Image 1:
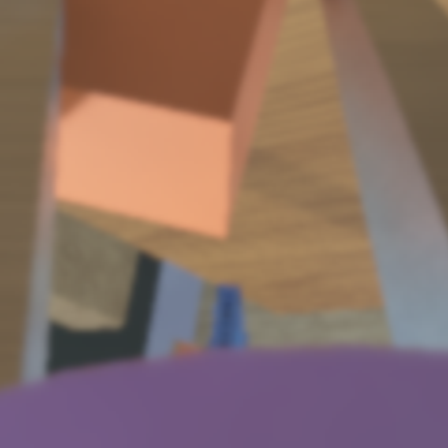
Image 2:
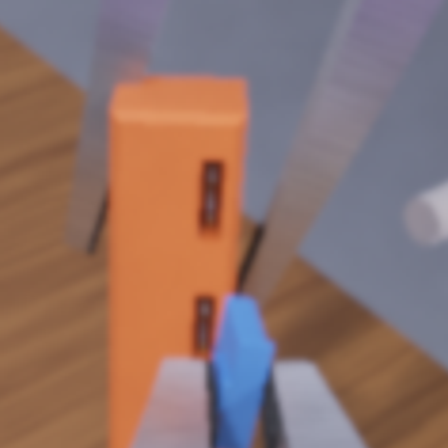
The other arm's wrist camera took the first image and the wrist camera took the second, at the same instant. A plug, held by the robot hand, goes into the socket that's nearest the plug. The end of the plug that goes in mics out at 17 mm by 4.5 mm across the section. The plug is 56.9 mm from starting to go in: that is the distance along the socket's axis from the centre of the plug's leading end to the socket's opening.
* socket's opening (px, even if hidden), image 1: (211, 134)
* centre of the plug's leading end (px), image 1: (225, 324)
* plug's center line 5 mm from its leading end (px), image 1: (227, 339)
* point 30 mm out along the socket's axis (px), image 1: (207, 247)
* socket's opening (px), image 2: (211, 200)
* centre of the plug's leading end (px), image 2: (229, 344)
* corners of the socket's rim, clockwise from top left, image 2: (200, 158), (226, 159), (221, 240), (196, 239)
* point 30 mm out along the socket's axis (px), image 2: (210, 262)
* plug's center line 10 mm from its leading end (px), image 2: (236, 373)
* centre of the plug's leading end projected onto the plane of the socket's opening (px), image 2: (226, 210)
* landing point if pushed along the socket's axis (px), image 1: (236, 128)
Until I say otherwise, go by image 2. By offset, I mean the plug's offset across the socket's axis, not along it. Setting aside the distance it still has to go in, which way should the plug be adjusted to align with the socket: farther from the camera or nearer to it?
Nearer
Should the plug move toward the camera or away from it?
toward
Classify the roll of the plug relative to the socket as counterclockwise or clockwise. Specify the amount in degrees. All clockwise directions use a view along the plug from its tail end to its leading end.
8° clockwise
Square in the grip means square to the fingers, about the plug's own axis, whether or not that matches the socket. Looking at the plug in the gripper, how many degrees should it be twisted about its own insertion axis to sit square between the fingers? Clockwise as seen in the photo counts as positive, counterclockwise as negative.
-8°
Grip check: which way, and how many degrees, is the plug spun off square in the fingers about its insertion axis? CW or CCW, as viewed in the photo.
CW 8°
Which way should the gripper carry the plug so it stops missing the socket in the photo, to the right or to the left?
It should carry it to the left.
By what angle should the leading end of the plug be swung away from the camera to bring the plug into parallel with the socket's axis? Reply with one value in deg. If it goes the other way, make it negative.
-2
